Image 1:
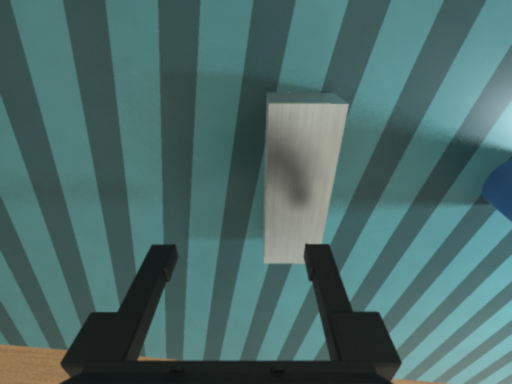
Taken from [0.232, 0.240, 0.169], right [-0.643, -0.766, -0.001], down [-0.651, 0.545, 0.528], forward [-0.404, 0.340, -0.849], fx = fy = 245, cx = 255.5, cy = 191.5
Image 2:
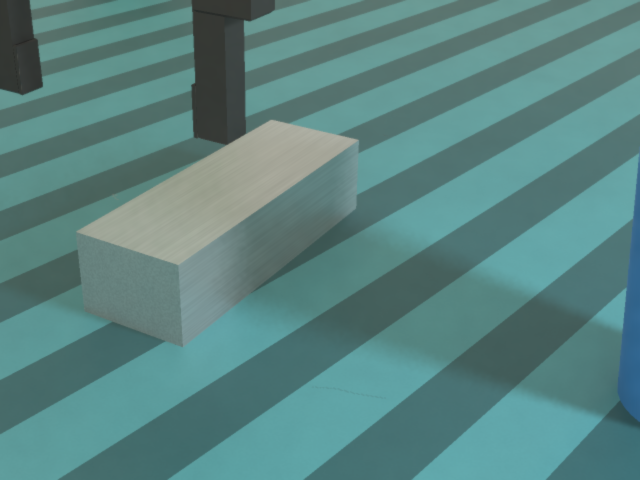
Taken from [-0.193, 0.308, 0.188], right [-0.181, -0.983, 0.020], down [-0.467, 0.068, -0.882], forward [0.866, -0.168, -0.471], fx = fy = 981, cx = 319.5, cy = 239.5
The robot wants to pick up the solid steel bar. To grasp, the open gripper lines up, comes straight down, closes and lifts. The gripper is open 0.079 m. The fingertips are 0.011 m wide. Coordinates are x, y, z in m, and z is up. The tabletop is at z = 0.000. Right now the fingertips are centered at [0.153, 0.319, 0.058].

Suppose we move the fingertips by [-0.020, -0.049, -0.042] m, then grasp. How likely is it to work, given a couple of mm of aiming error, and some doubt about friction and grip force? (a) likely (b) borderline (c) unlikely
a

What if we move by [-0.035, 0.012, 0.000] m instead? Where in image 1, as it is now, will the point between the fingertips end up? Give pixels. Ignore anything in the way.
[261, 286]

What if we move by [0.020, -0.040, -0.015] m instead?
[270, 180]

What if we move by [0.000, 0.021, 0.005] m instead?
[215, 271]

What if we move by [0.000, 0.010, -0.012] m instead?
[230, 243]

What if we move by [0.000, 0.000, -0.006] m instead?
[241, 242]

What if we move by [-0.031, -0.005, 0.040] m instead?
[283, 334]
